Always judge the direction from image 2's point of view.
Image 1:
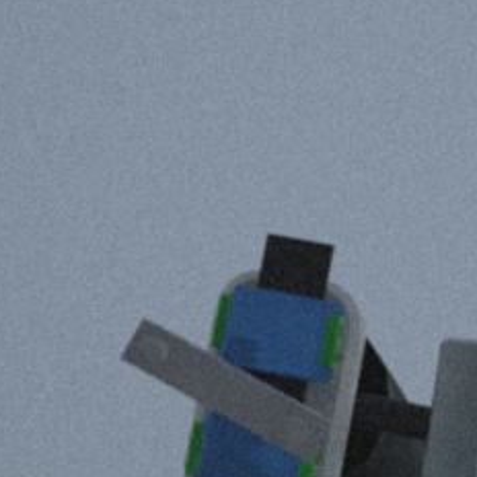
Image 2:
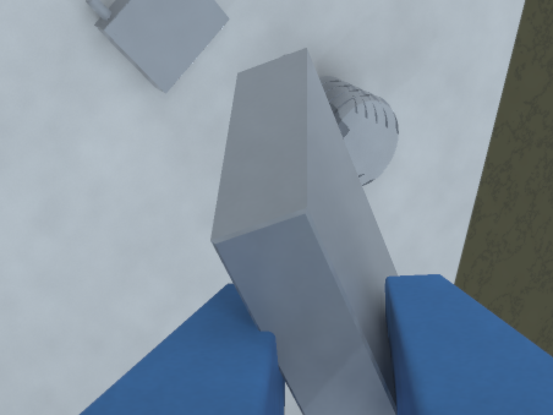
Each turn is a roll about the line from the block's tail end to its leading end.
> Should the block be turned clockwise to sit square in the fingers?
yes
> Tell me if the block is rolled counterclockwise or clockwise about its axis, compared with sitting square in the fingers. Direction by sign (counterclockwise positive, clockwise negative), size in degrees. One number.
18.3
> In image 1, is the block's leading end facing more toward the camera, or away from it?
toward
